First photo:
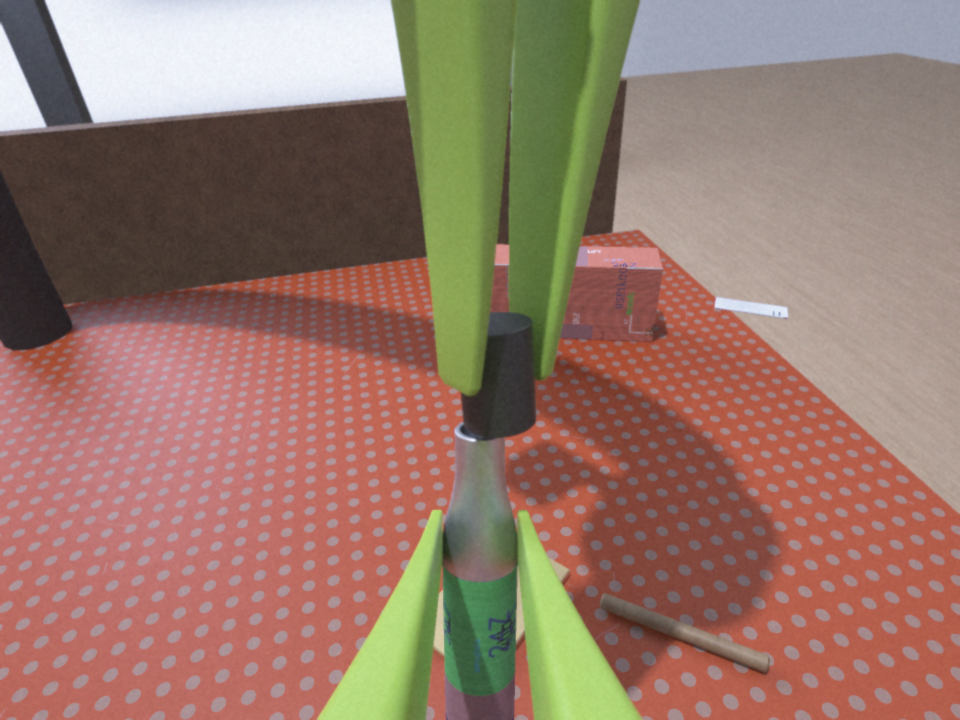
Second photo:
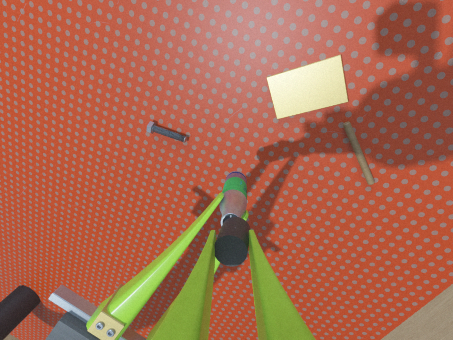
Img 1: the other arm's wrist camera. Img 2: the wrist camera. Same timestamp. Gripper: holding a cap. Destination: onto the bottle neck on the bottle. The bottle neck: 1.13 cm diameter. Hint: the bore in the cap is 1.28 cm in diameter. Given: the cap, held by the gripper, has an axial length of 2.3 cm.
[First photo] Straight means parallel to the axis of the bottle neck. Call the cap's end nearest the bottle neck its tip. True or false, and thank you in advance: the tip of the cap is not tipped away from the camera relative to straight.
False
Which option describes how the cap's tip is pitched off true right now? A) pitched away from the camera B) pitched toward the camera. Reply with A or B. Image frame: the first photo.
A
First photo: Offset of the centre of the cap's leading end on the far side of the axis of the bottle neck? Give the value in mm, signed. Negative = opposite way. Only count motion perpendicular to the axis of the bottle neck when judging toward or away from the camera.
-0.7
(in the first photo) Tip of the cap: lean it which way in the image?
Left
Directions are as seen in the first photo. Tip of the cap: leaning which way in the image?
Right
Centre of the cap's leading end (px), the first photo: (499, 421)
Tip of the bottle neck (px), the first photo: (479, 429)
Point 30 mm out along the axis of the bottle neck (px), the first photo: (479, 296)
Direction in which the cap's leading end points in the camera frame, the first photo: [0.07, 0.93, 0.35]
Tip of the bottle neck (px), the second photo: (230, 223)
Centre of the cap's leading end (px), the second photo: (236, 230)
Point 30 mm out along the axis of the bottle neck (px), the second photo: (227, 250)
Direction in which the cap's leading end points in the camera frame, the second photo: [0.15, -0.22, 0.96]
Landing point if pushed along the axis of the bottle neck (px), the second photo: (236, 228)
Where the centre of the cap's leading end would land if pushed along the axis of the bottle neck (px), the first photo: (499, 430)
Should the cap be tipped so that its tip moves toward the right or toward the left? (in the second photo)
Its tip should move toward the left.
